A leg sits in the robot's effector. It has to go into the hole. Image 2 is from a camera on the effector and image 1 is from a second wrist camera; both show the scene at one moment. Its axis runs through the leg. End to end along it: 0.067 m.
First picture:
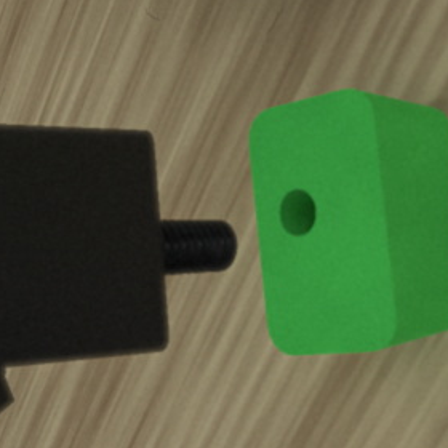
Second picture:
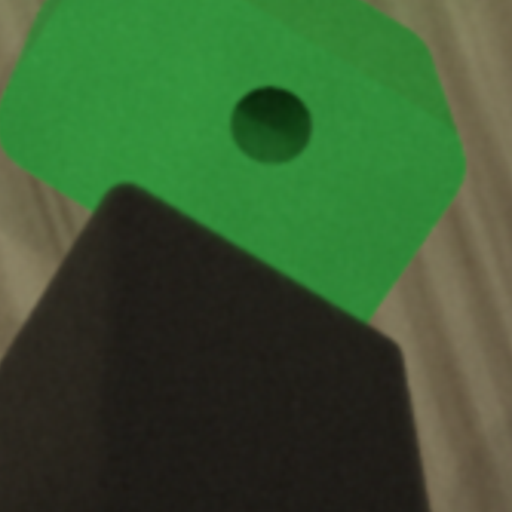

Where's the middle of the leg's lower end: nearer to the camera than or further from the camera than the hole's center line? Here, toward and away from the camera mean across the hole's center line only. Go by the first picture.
nearer
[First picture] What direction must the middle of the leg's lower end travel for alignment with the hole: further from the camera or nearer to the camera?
further
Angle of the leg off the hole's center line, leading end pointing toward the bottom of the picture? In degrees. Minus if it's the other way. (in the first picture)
1
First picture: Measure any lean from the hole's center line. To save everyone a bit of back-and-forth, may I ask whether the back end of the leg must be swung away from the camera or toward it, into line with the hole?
Toward
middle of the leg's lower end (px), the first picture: (221, 245)
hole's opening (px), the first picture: (297, 212)
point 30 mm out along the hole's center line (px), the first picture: (163, 213)
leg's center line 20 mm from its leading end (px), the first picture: (92, 249)
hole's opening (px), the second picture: (271, 125)
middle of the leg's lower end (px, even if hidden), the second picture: (174, 284)
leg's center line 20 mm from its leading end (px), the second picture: (176, 406)
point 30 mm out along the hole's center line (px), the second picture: (276, 265)
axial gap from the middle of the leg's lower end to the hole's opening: 27.0 mm
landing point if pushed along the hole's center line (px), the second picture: (186, 156)
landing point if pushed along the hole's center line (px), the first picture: (335, 239)
